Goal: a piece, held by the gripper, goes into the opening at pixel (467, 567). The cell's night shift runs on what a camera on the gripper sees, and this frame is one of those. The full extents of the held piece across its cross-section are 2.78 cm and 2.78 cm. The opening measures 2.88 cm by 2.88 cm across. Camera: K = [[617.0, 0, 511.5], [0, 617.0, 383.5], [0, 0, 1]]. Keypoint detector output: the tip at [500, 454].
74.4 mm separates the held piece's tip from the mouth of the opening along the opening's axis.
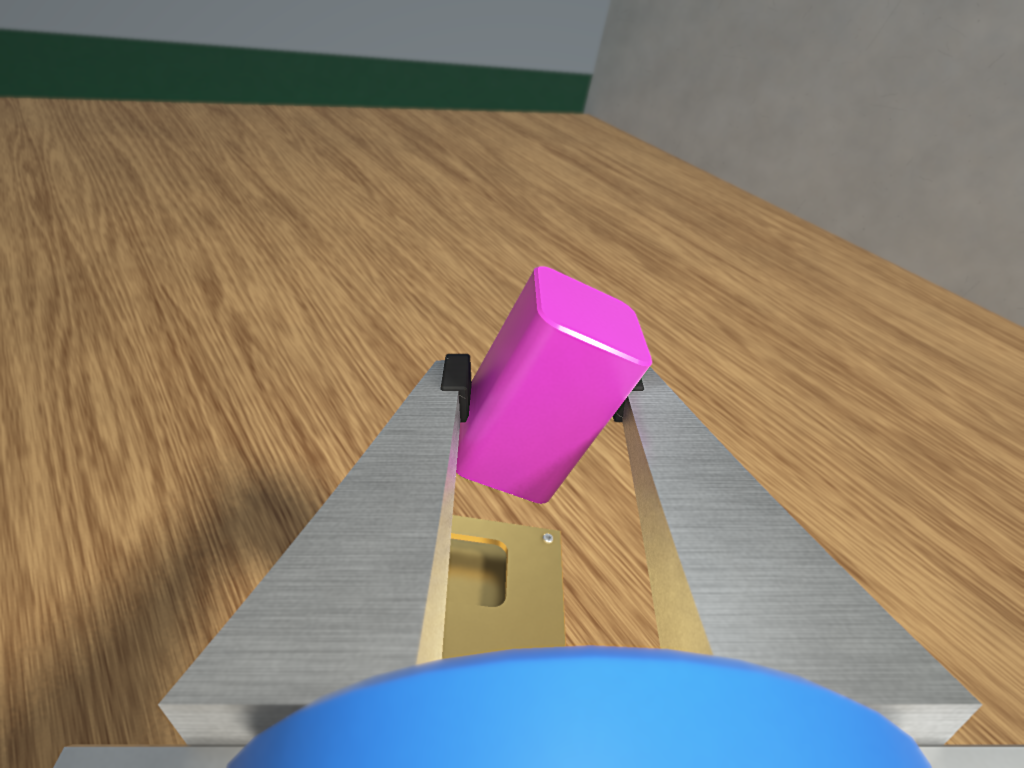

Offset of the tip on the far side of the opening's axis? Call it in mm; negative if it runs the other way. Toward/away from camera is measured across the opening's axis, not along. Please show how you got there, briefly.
Tip at [500, 454], opening at [467, 567]
Gap along the axis ≈ 74.4 mm
Pushed straight in, it lands at [461, 617]
Its miss has a component of 49.3 px towards the camera
Scale that way ≈ 2.52 px/mm
Offset = 49.3 / 2.52 = 19.6 mm
So: -19.6
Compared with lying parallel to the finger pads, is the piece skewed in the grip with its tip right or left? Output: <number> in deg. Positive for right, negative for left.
-26
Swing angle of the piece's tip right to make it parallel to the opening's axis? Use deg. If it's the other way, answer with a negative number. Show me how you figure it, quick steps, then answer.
Tip at [500, 454]
30 mm back along its center line: [556, 367]
If it were straight, that would be at [523, 360]
The difference has a component of 34.5 px right
At about 4.3 px/mm, that's 34.5 / 4.3 = 8.0 mm
Its back end leans asin(8.0 / 30) = 15° that way, so its tip points left
So: +15
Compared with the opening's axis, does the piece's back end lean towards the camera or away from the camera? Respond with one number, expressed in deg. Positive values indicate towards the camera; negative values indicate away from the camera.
-4
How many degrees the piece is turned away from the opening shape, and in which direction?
2° counterclockwise
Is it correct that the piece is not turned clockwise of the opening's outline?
Yes
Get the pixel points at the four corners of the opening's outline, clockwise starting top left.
[432, 530], [508, 541], [505, 609], [421, 597]
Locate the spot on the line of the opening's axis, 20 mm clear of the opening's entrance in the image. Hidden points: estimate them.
[475, 531]
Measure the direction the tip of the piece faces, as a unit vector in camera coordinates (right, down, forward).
[-0.44, 0.73, 0.51]
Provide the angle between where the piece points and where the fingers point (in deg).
92
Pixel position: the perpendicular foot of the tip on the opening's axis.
[504, 407]
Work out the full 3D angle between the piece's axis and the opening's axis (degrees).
16
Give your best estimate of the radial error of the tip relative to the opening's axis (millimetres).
19.6
